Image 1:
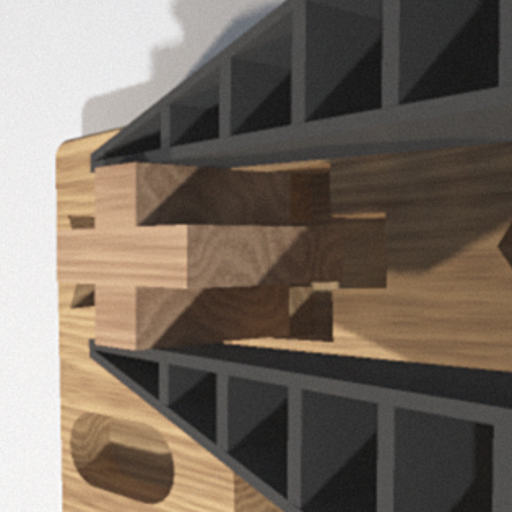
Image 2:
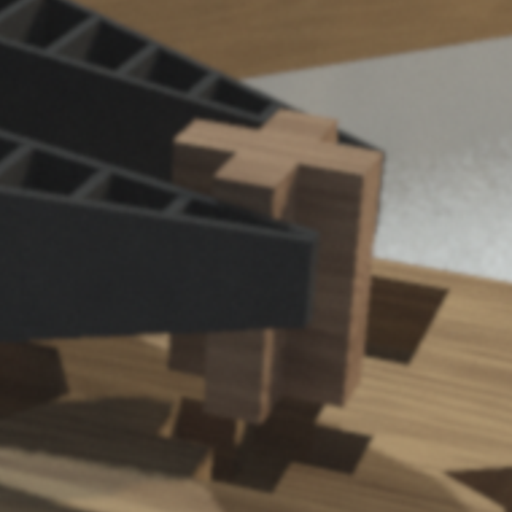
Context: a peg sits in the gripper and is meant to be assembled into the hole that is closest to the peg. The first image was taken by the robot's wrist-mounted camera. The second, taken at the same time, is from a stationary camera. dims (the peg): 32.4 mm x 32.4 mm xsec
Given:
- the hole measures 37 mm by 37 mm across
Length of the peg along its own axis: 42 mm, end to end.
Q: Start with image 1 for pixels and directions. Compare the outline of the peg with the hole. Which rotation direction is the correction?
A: Counterclockwise
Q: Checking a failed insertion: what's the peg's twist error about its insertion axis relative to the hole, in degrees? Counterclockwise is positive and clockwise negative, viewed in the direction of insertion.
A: -2°
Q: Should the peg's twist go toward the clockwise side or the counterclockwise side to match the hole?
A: counterclockwise
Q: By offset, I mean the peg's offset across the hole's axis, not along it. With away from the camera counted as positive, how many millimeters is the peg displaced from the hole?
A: -0.8 mm
